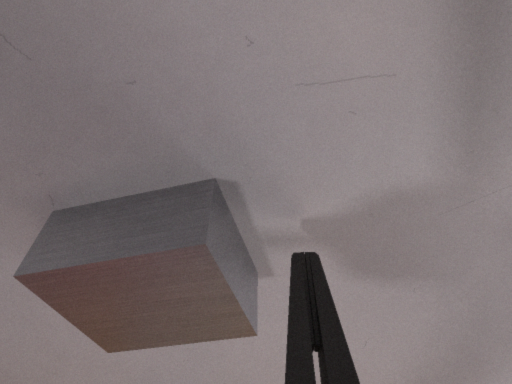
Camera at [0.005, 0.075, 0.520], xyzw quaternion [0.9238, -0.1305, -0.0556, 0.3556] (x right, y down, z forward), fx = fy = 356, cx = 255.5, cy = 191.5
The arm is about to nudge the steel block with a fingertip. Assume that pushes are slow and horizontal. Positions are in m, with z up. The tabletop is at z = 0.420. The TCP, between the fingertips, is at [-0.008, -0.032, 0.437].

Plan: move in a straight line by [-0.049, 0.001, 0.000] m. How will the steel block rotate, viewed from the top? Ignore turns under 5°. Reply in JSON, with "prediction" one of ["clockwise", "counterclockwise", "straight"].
{"prediction": "straight"}

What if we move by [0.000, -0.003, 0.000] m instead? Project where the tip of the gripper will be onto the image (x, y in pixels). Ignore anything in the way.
[305, 259]

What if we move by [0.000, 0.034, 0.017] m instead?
[285, 231]

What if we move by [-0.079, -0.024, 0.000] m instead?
[143, 315]
